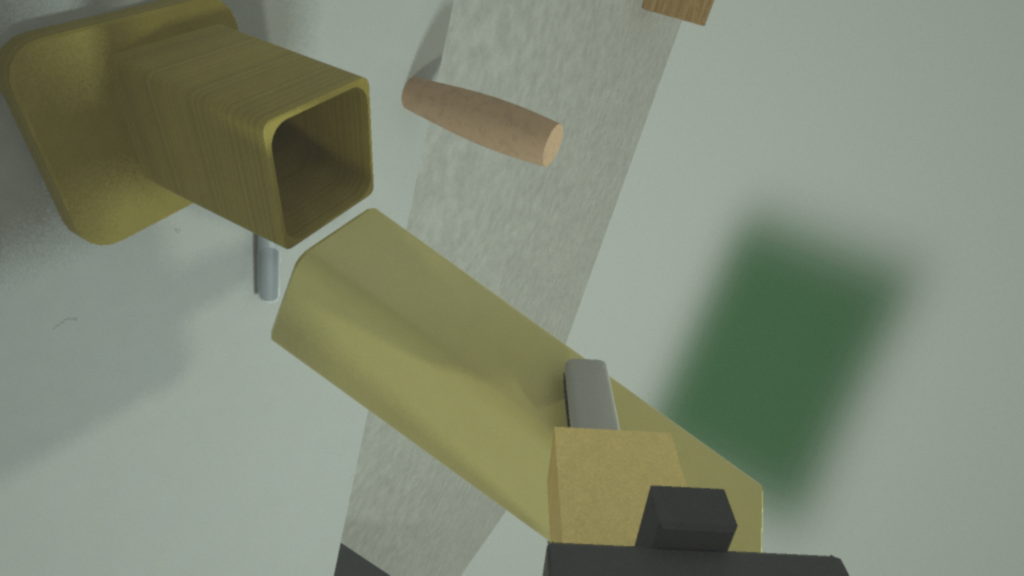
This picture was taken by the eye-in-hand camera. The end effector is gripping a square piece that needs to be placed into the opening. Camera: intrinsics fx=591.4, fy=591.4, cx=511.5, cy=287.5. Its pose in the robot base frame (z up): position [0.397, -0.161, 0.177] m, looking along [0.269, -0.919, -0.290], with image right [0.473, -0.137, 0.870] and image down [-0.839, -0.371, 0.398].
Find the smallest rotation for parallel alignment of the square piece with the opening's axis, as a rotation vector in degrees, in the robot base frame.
[-18, 6, 0]

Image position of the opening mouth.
(327, 164)

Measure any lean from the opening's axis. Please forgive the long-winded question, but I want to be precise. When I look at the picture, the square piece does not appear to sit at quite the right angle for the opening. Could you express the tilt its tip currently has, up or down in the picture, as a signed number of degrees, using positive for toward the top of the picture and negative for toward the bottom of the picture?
+11°

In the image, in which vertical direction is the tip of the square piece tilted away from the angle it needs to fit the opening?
Up

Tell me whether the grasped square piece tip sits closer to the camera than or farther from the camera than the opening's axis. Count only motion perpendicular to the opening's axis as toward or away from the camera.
closer

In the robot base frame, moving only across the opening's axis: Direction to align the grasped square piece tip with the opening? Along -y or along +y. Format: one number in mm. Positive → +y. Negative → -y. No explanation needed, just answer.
2

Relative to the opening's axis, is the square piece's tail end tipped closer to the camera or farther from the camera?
farther

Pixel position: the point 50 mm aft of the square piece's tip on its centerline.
(470, 377)

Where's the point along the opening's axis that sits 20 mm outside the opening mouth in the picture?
(382, 187)

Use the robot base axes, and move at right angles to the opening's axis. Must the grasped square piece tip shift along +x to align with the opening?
yes

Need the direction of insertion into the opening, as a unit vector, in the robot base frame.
[0.00, 0.00, -1.00]

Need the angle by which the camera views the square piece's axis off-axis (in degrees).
74°

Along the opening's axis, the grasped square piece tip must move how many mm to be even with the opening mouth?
17 mm

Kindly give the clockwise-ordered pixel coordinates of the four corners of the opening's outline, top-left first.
(267, 127), (366, 81), (371, 191), (288, 247)

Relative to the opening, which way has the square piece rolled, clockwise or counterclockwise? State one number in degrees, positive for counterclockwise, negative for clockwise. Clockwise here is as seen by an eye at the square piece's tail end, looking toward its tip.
-9

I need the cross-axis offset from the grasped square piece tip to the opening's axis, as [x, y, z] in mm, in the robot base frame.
[28.6, 1.6, 0.0]

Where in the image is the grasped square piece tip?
(321, 270)

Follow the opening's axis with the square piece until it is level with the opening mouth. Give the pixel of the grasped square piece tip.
(273, 246)
